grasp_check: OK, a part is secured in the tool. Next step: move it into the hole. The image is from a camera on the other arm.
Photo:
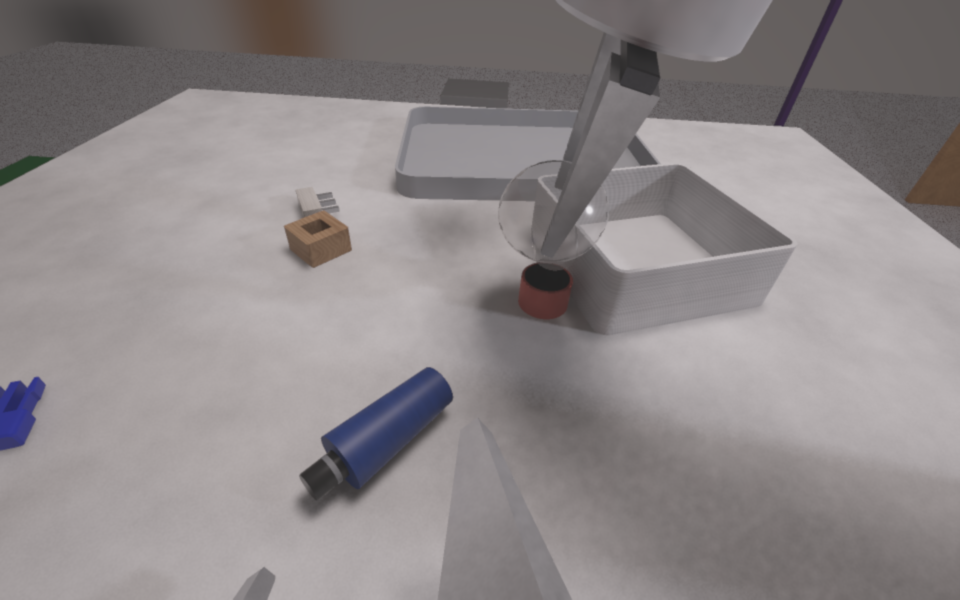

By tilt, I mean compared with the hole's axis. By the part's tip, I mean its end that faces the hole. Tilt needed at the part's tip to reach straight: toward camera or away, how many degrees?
Toward, 19°

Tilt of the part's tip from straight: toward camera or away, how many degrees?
Away, 19°

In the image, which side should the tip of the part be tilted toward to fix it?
Left

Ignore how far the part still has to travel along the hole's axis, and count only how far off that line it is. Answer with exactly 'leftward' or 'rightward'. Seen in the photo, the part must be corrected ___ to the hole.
leftward

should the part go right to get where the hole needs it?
no

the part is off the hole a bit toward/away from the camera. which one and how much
away, 7.1 mm

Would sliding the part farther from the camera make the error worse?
Yes

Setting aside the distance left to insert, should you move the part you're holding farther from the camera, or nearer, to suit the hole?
Nearer
